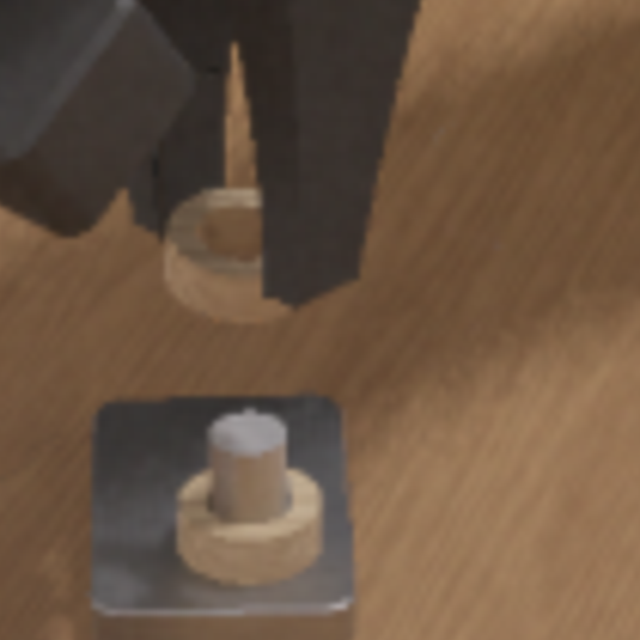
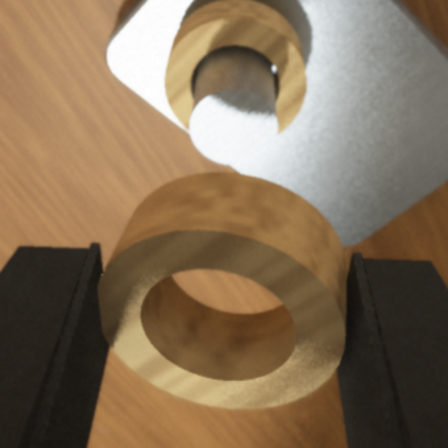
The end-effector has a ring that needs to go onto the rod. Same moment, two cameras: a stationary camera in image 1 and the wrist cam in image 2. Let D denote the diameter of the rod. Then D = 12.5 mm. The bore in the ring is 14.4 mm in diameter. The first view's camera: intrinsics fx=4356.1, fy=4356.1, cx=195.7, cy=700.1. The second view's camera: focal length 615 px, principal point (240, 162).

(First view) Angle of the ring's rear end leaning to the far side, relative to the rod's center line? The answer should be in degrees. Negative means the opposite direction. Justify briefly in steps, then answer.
Leading end at (237, 278)
10 mm back along its center line: (242, 226)
If it were straight, that would be at (236, 221)
The difference has a component of 3.9 px to the near side
At about 3.2 px/mm, that's 3.9 / 3.2 = 1.2 mm
Its rear end leans asin(1.2 / 10) = 7° that way, so its leading end points to the far side
Final answer: -7

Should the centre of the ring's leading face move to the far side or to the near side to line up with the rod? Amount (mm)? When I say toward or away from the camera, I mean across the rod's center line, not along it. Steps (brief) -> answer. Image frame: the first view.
The first view: leading end at (237, 278), rod at (248, 433)
The second view: leading end at (233, 263), rod at (233, 128)
Let g be the gap along the axis, d the offset away from the first view's camera, and s the offset to the right in the first view
s ≈ -1.3 mm
In the first view it looks 24.2 mm out along the axis: 0.85 g + 0.53 d = 24.2
In the second view it looks 0.4 mm across the axis (right is positive): 0.74 d - 0.67 s = 0.4
Solving: g = 28.9 mm, d = -0.6 mm
Final answer: Far side, 0.6 mm

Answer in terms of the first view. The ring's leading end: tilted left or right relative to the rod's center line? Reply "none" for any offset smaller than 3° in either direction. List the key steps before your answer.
Leading end at (237, 278)
10 mm back along its center line: (242, 226)
If it were straight, that would be at (236, 221)
The difference has a component of 5.9 px right
At about 6.47 px/mm, that's 5.9 / 6.47 = 0.9 mm
Its rear end leans asin(0.9 / 10) = 5° that way, so its leading end points left
Final answer: Left
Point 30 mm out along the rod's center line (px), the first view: (245, 270)
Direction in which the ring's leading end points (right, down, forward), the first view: [-0.07, 0.73, 0.68]
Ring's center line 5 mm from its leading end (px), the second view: (224, 298)
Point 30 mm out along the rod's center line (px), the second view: (228, 280)
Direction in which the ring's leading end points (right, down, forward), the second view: [0.16, -0.54, 0.83]
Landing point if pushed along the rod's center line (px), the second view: (237, 120)
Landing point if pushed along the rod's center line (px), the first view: (240, 435)
